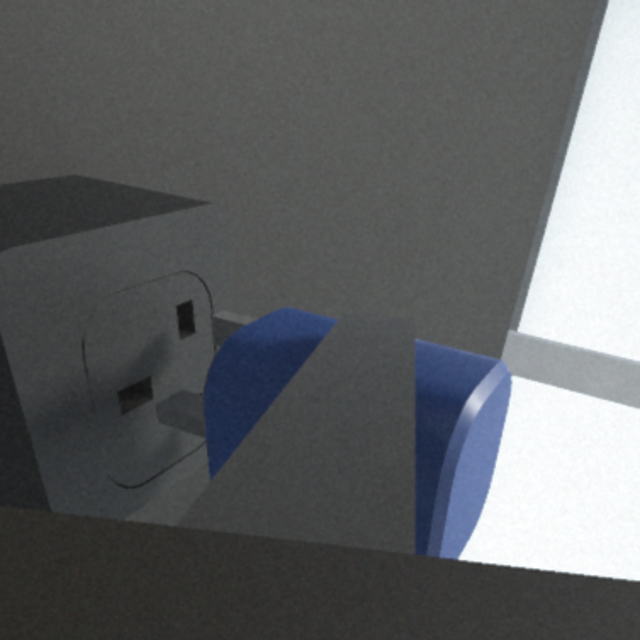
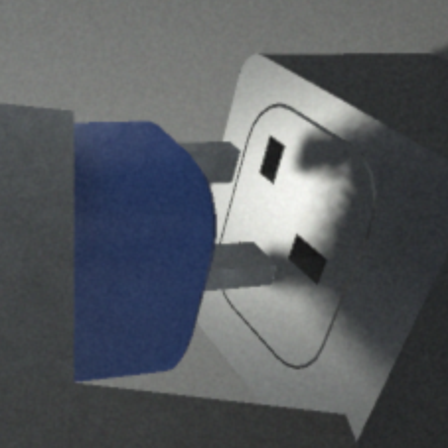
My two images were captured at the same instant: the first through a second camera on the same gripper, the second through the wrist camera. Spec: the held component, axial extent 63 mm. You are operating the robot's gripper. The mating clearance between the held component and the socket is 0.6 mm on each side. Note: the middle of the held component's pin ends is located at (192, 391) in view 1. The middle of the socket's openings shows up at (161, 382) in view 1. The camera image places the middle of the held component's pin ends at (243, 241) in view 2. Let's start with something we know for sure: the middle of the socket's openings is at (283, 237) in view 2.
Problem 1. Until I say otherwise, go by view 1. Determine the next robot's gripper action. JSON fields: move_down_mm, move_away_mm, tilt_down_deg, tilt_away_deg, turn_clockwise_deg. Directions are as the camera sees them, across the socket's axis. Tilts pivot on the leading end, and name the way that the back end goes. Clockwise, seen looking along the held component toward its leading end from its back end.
{"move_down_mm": 0.3, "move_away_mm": -0.1, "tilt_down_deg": 1, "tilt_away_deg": -1, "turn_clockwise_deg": 0}
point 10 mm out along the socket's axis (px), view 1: (198, 394)
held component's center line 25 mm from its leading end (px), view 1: (294, 423)
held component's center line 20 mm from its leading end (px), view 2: (140, 248)
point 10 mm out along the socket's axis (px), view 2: (234, 242)
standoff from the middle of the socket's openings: 8.1 mm
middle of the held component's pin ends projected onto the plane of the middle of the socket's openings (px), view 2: (282, 238)
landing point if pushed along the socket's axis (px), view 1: (162, 381)

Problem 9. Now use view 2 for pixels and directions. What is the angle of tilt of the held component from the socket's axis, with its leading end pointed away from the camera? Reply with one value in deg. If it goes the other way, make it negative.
-1

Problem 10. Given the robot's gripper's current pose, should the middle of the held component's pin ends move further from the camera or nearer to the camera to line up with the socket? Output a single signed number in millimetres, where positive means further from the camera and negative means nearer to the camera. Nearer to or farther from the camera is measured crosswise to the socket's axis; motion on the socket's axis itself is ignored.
-0.3
